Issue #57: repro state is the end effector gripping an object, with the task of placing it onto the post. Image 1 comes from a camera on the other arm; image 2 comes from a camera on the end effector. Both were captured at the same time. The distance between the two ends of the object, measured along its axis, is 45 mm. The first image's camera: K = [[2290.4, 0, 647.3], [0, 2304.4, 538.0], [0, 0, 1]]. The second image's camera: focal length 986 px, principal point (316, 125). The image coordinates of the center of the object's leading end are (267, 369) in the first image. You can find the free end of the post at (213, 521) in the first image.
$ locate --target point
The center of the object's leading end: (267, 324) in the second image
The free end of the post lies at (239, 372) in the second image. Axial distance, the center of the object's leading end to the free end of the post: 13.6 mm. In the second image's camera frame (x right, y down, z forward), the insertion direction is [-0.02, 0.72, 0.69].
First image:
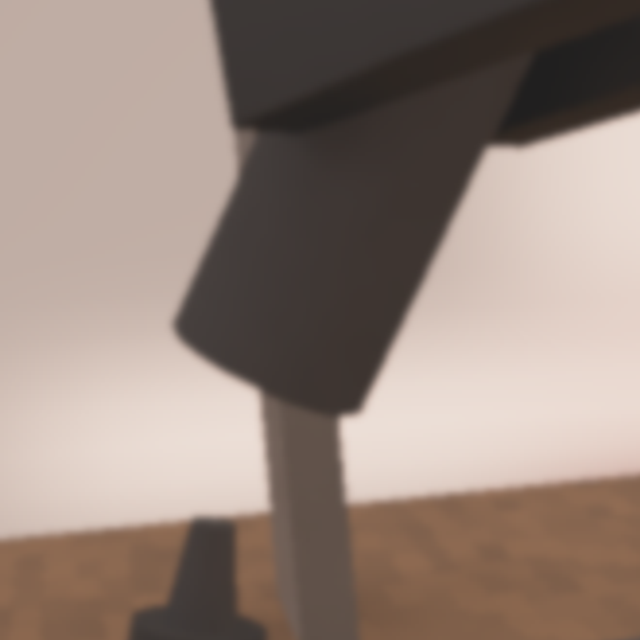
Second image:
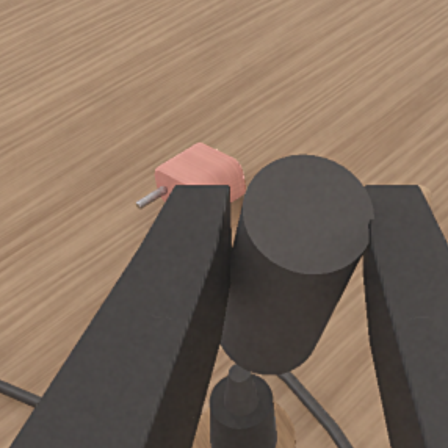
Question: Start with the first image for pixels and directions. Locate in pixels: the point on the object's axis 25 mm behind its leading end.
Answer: (381, 121)
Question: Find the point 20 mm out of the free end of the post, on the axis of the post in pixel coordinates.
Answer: (243, 303)
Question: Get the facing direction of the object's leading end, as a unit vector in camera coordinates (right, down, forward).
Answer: [-0.45, 0.87, 0.22]
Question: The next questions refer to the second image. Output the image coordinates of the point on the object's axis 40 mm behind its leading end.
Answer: (303, 227)
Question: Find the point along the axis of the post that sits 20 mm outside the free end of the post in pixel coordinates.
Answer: (235, 309)
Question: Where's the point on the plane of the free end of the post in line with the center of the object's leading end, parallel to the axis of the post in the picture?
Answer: (269, 366)
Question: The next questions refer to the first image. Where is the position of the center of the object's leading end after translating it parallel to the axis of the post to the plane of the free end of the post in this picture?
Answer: (247, 512)
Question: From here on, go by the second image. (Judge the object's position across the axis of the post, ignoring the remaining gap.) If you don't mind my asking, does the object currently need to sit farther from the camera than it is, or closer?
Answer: closer
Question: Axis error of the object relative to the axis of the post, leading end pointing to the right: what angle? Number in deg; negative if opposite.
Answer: -8
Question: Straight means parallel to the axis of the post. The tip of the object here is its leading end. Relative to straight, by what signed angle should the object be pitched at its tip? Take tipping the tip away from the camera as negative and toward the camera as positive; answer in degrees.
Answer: +15°
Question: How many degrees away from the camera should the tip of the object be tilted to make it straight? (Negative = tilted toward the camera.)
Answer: -15°
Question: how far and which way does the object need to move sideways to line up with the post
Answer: 5.7 mm left
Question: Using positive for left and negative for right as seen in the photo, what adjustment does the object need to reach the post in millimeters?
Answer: +5.7 mm
